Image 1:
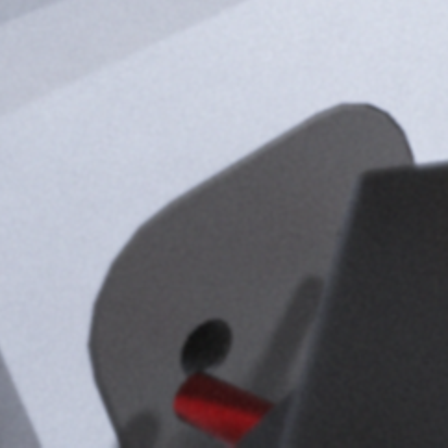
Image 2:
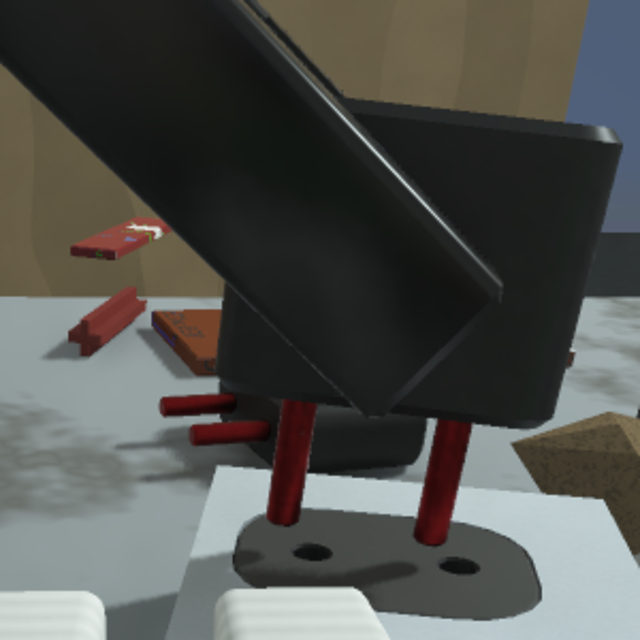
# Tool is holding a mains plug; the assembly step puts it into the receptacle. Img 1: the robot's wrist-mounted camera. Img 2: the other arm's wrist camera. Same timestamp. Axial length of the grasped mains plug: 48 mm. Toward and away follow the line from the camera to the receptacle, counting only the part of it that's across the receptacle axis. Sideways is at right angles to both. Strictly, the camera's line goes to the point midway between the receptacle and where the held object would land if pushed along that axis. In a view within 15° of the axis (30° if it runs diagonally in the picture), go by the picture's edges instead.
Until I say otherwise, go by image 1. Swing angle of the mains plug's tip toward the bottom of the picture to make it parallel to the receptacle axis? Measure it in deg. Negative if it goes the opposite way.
-5.2

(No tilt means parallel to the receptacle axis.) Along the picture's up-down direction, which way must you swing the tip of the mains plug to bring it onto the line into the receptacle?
Upward

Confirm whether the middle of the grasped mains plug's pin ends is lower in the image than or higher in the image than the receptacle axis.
lower

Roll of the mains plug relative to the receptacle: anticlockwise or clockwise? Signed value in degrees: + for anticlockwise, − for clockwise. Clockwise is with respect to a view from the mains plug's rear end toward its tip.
+0.5

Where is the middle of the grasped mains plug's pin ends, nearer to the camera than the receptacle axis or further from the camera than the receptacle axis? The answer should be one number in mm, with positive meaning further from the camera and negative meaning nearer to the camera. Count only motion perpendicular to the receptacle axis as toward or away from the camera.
-2.3

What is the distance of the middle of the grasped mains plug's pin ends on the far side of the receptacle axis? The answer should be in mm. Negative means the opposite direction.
-2.3
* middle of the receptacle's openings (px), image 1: (286, 289)
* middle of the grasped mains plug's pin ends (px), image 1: (273, 327)
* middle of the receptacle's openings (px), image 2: (384, 558)
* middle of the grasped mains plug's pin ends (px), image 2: (355, 532)
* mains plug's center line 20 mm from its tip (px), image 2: (384, 373)
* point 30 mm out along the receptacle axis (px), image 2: (421, 320)
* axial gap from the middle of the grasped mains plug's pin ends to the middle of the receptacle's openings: 3.3 mm
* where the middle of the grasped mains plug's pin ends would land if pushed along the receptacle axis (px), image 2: (351, 556)
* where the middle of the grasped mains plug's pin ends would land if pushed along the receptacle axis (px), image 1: (252, 315)
